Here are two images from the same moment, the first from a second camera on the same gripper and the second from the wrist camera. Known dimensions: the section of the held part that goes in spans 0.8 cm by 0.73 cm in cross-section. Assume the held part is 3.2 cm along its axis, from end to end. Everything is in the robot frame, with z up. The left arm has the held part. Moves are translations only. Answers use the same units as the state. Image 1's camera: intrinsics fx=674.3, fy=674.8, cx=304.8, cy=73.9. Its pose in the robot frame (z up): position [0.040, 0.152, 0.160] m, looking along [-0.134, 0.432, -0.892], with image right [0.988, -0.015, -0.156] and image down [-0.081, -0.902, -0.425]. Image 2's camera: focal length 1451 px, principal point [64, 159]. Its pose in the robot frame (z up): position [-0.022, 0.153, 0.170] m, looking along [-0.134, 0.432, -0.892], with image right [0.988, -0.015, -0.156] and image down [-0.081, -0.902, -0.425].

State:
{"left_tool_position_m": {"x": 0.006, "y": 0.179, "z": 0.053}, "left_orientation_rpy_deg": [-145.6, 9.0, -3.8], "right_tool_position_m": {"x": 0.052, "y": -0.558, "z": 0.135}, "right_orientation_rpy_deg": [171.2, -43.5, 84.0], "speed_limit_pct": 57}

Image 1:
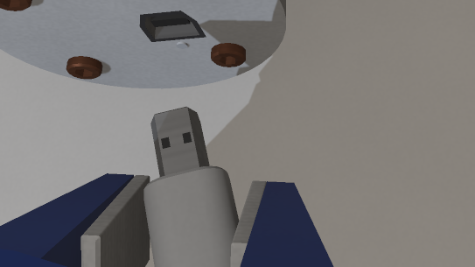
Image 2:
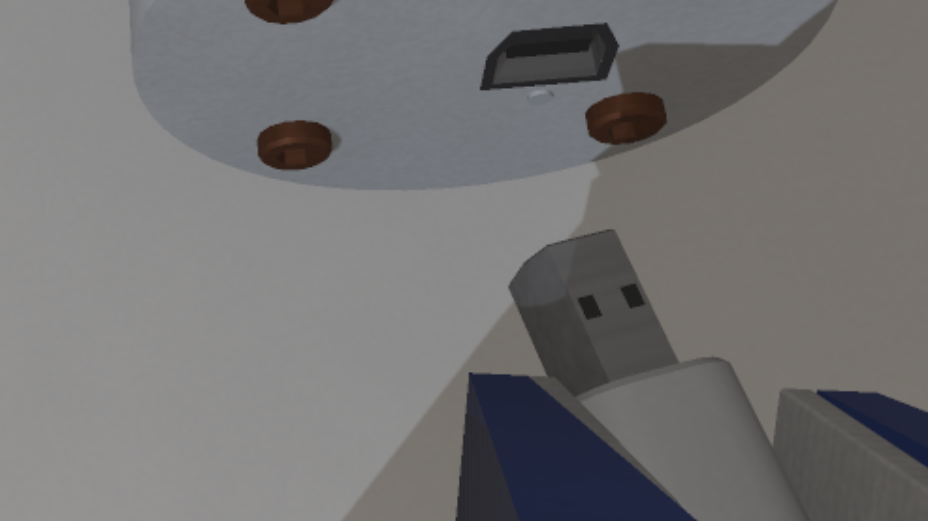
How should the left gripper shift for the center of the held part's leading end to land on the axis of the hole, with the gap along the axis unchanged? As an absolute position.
{"x": 0.006, "y": 0.179, "z": 0.059}
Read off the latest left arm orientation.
[-145.6, 9.0, -3.8]
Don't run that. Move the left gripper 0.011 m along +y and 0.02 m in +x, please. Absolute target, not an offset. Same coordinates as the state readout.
{"x": 0.026, "y": 0.190, "z": 0.053}
